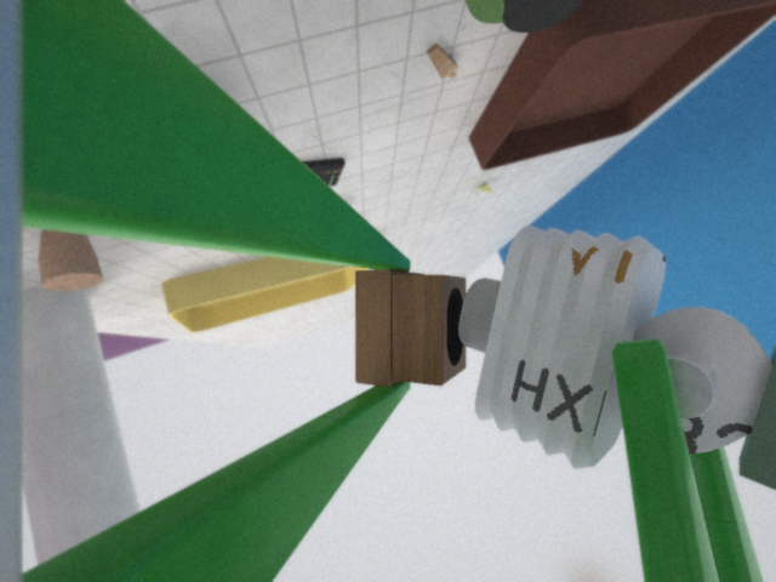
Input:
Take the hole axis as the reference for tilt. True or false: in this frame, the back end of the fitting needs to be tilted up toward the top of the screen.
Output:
True

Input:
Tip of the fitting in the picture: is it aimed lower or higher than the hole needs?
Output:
higher

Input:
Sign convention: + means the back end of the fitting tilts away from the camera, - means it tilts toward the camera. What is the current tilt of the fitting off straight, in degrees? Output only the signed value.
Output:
-16.8

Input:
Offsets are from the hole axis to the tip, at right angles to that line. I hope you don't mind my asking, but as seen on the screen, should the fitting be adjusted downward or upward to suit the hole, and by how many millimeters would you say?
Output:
Downward, 4.0 mm

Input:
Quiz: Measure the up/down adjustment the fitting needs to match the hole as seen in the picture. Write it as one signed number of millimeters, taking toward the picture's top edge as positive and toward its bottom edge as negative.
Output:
-4.0 mm

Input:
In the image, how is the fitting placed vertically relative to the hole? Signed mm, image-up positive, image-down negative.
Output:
+4.0 mm

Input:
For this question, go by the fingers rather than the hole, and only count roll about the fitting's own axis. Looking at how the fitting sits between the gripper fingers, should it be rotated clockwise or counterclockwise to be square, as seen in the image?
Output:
Counterclockwise
